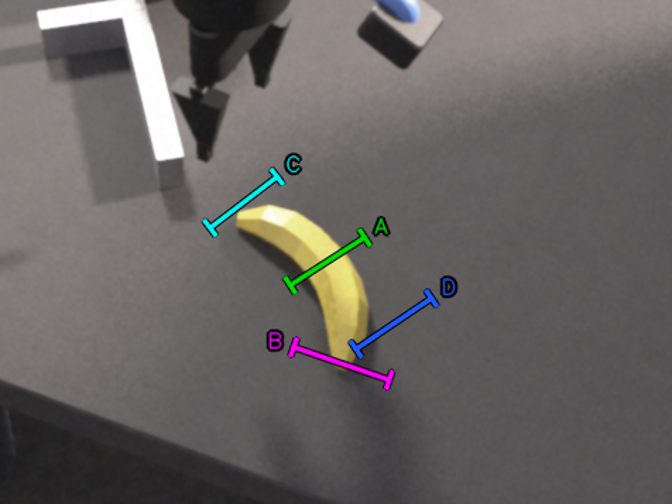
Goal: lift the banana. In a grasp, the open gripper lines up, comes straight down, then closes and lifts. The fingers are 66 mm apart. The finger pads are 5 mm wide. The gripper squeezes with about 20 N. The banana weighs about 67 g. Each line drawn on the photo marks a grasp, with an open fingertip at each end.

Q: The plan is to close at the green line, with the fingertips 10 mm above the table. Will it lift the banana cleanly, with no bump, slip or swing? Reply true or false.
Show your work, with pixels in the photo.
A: Open fingertips: [290, 285] and [364, 237]
Way in: clear.
The fingers overlap it by 16 mm from their tips.
Width at the pads: 30 mm
Once gripped, the pads press on it head-on.
Weight: about 67 g
Center of mass: [318, 270], 4 mm horizontally from the middle of where it's gripped
The pads can hold that.
Answer: true
